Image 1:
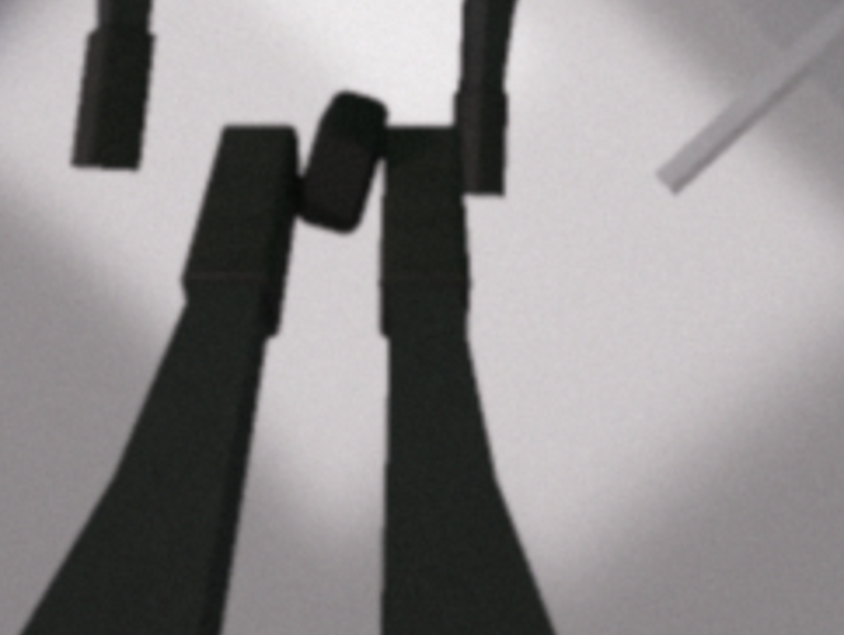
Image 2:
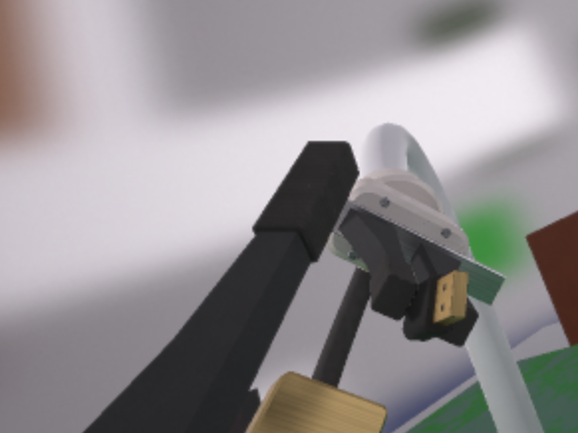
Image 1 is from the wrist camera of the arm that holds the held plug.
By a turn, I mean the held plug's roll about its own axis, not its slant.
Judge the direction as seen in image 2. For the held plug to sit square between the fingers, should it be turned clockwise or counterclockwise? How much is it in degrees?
16° clockwise

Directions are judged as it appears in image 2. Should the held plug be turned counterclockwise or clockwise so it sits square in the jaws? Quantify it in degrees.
16° clockwise

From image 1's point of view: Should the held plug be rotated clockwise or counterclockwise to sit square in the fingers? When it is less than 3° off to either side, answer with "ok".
Counterclockwise
